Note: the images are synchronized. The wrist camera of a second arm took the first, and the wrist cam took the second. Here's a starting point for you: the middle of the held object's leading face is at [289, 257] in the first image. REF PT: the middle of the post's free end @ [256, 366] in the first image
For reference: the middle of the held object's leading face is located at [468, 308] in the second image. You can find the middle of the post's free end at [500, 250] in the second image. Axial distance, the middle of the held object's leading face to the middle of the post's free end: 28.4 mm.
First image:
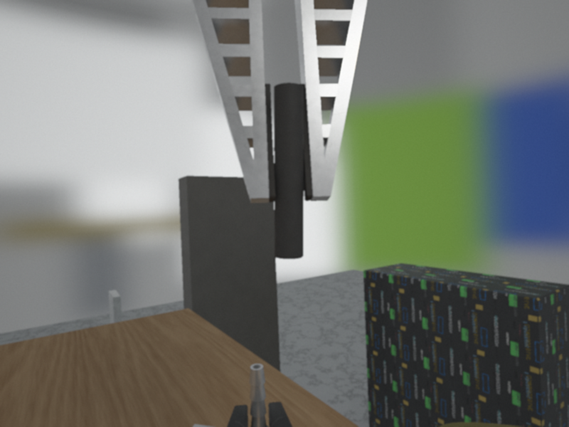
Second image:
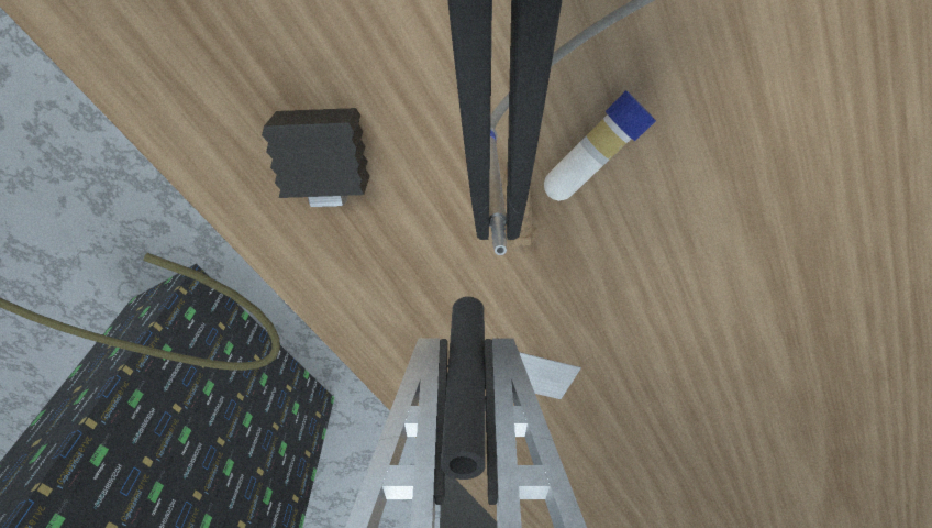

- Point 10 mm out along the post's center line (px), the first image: [255, 328]
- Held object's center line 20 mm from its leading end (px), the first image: [288, 177]
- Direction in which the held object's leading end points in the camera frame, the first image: [0.00, 1.00, 0.04]
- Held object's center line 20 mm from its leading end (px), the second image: [466, 370]
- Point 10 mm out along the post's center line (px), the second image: [502, 269]
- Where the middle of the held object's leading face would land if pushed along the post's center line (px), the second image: [467, 246]
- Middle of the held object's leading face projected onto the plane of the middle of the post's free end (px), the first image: [292, 367]
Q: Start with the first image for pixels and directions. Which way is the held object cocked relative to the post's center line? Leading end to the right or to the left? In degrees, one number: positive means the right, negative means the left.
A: -1
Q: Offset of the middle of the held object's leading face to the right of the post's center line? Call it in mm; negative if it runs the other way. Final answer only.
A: 9.1
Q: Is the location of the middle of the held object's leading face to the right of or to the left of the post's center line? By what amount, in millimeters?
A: 9.1 mm right
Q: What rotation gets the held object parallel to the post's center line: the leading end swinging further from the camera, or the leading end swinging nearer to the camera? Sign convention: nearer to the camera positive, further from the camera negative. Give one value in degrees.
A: -1
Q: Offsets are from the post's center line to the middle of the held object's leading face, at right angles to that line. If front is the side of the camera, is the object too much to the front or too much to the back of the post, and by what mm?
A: Too much to the front, 1.0 mm.
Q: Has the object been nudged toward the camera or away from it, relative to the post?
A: Toward it
